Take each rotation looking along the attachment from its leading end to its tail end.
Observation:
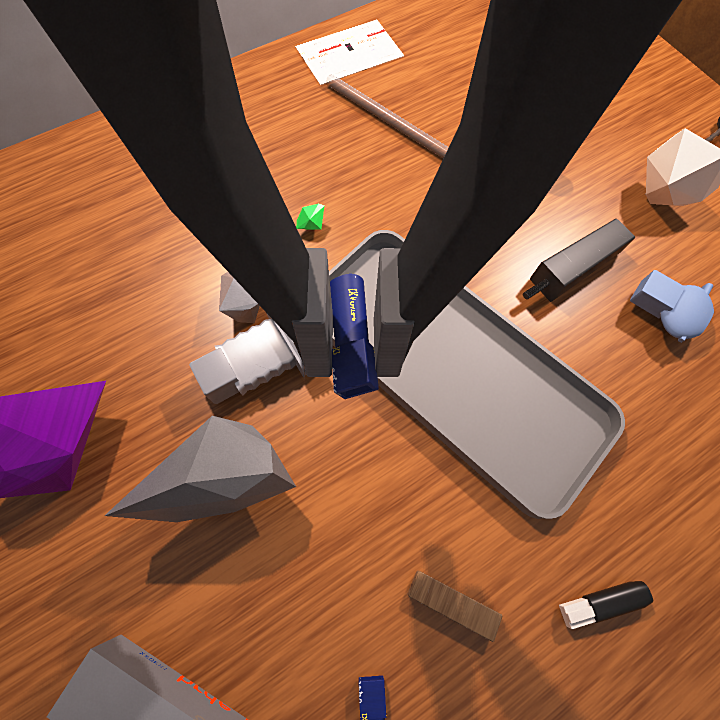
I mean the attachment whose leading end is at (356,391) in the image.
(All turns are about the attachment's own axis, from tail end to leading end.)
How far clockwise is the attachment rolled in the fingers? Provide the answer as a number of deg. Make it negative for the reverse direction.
-28
